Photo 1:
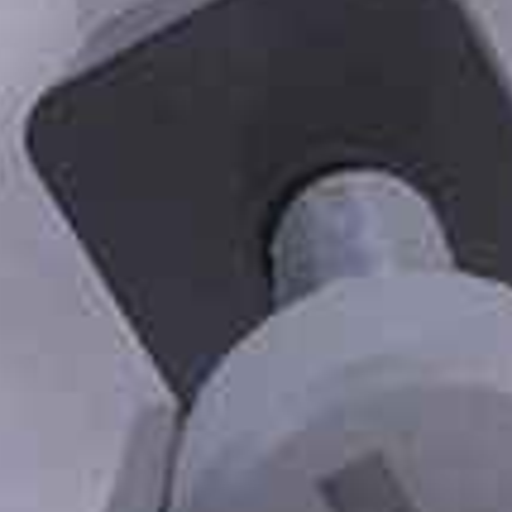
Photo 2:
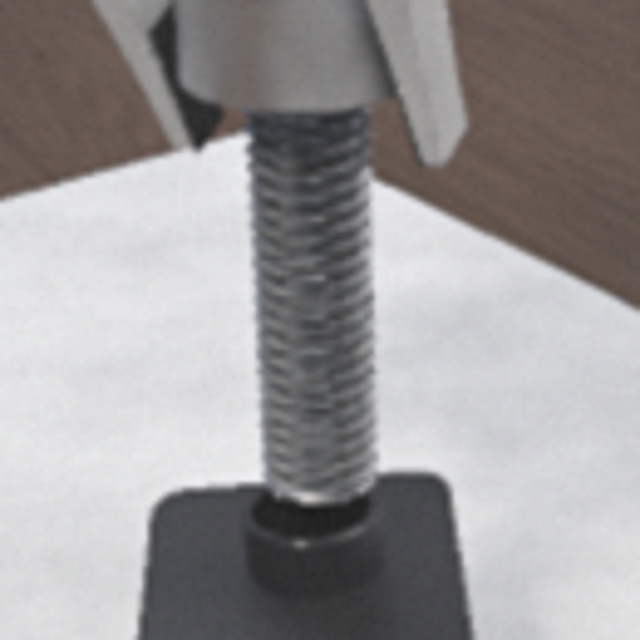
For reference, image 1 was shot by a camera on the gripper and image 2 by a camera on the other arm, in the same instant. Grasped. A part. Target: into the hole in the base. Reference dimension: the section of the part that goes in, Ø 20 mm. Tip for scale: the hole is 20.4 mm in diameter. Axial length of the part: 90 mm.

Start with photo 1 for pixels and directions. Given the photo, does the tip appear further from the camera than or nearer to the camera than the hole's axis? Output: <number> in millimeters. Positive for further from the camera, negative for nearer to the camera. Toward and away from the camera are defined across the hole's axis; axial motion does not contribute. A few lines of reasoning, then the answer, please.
Photo 1: tip at (358, 250), hole at (344, 247)
Photo 2: tip at (320, 476), hole at (310, 507)
Let g be the gap along the axis, d the offset away from photo 1's camera, and s the offset to the right in photo 1
s ≈ 1.6 mm
In photo 1 it looks 0.3 mm out along the axis: 0.28 g + 0.96 d - 0.01 s = 0.3
In photo 2 it looks 5.1 mm out along the axis: 0.88 g - 0.41 d - 0.25 s = 5.1
Solving: g = 5.6 mm, d = -1.3 mm
Final answer: -1.3

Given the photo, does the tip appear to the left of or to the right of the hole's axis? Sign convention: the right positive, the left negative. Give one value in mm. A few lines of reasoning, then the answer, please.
Tip at (358, 250), hole at (344, 247)
Gap along the axis ≈ 5.7 mm
Pushed straight in, it lands at (358, 236)
Its miss has a component of 13.9 px to the right
Scale that way ≈ 8.51 px/mm
Offset = 13.9 / 8.51 = 1.6 mm
Final answer: +1.6

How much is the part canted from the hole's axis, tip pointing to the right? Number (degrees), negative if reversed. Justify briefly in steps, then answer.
Tip at (358, 250)
50 mm back along its center line: (392, 406)
If it were straight, that would be at (357, 409)
The difference has a component of 35.1 px to the right
At about 11.25 px/mm, that's 35.1 / 11.25 = 3.1 mm
Its back end leans asin(3.1 / 50) = 4° that way, so its tip points to the left
Final answer: -4

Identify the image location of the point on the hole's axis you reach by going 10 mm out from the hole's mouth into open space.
(343, 272)

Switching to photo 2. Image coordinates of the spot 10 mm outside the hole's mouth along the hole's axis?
(305, 455)

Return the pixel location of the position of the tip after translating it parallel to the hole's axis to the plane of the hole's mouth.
(322, 505)
